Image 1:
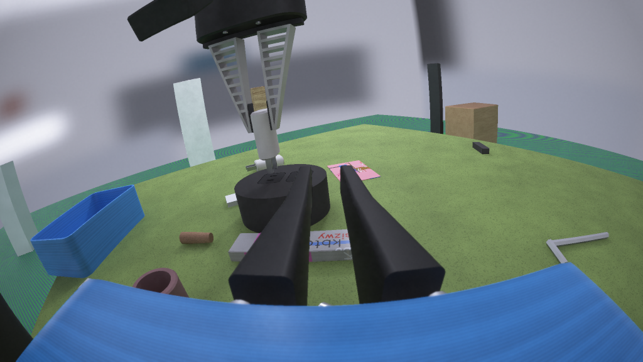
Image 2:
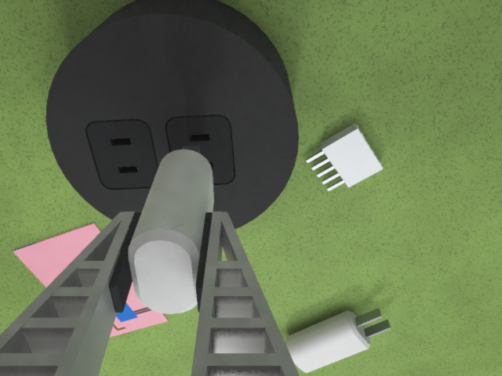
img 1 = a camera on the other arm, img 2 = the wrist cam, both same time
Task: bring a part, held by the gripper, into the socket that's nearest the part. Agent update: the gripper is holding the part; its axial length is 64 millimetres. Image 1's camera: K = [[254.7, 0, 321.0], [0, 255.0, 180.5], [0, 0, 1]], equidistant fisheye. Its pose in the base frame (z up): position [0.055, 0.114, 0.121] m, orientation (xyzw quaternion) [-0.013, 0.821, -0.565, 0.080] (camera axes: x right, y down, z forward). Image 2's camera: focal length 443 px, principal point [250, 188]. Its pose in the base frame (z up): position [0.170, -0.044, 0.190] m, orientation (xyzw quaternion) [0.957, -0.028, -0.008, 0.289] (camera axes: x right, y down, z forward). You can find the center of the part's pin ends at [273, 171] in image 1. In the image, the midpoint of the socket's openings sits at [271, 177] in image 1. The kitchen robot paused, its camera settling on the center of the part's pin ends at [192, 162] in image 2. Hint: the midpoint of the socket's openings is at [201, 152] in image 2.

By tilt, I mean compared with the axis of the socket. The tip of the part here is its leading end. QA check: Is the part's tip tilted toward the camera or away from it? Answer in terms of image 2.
The tip is tilted 3° away from the camera.

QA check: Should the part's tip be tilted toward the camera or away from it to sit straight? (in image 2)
The tip should be tilted 3° toward the camera.

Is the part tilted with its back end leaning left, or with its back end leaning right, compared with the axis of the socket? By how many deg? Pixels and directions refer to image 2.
left, 1°

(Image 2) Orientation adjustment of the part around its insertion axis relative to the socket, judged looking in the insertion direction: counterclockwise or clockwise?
counterclockwise

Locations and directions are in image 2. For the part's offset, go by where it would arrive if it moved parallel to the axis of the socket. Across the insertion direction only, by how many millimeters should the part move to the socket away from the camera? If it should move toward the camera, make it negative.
-1.0 mm

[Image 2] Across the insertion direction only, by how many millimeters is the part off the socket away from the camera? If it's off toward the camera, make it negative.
+1.0 mm
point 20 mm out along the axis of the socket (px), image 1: [268, 159]
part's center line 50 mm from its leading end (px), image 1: [263, 124]
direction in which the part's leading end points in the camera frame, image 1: [0.13, 0.91, 0.39]
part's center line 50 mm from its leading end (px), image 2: [173, 244]
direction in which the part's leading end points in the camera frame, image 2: [0.00, -0.52, 0.86]
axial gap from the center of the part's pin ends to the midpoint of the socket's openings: 7.3 mm
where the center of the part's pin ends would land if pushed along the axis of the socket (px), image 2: [194, 153]
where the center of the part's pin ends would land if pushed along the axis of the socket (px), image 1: [274, 177]
